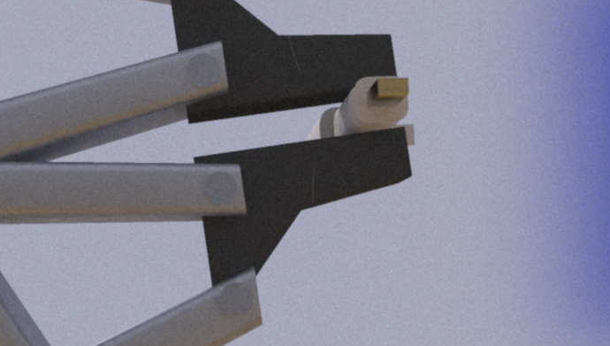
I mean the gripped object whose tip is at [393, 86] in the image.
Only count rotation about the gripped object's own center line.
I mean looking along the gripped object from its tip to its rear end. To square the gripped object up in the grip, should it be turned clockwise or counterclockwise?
counterclockwise

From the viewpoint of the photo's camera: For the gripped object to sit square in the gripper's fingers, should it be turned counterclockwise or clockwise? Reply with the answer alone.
counterclockwise

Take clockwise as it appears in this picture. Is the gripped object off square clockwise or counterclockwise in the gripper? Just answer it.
clockwise
